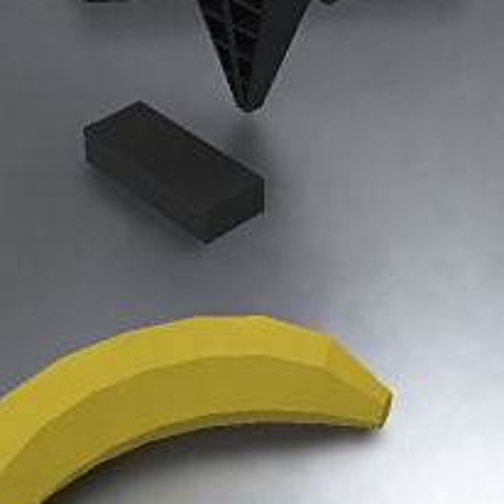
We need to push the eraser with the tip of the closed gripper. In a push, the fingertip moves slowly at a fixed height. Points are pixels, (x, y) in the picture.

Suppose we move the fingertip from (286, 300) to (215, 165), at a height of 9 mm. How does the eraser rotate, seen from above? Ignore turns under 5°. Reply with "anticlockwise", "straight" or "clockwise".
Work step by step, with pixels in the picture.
In the picture, it goes mostly up.
The center of mass is at (171, 169). Projected to the push's height, it's at (171, 163).
The push's line passes right of the center of mass.
Pushing up, right of the center of mass, turns it counterclockwise.
Answer: anticlockwise
